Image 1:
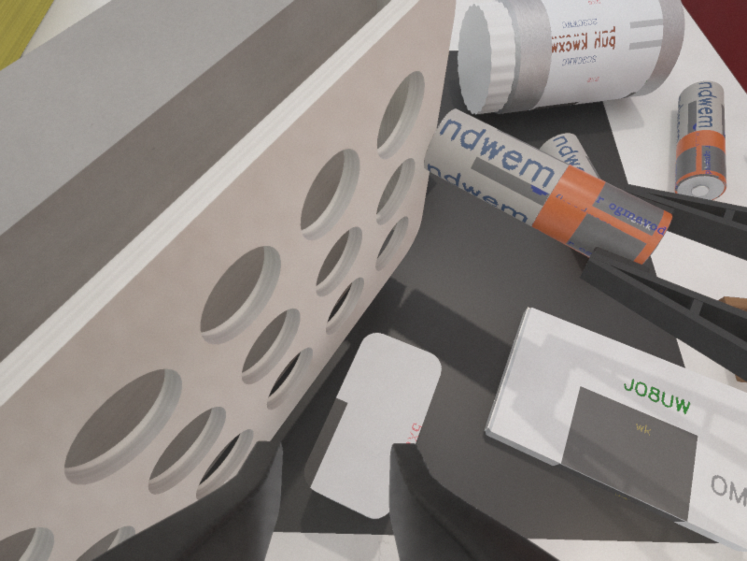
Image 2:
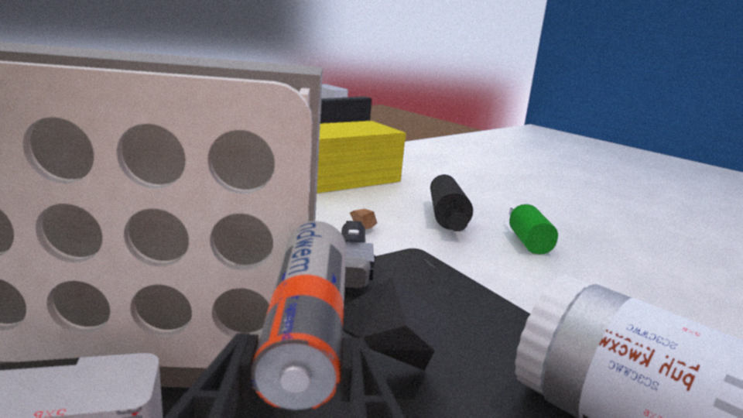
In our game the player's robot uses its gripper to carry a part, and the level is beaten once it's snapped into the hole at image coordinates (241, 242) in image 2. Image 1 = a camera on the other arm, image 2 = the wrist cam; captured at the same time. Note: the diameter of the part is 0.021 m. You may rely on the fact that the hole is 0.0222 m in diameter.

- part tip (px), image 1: (440, 139)
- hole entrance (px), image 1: (396, 192)
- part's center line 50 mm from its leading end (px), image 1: (583, 213)
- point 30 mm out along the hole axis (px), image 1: (484, 238)
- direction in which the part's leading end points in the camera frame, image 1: [-0.82, -0.51, 0.26]
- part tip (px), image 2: (316, 247)
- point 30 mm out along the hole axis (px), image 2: (224, 283)
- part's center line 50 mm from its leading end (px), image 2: (303, 328)
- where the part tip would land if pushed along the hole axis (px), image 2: (316, 247)
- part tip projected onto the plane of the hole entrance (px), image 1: (439, 139)
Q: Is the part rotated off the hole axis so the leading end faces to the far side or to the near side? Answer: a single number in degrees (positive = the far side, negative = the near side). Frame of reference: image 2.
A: -1.4
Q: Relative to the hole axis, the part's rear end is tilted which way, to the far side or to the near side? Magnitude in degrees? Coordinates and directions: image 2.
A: far side, 1.4°
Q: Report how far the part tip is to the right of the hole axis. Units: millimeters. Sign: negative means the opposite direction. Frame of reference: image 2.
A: 26.0
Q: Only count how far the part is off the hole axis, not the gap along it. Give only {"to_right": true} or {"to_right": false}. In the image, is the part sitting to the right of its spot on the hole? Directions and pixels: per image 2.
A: {"to_right": true}
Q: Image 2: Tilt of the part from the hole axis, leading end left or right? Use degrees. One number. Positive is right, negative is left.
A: 1.3
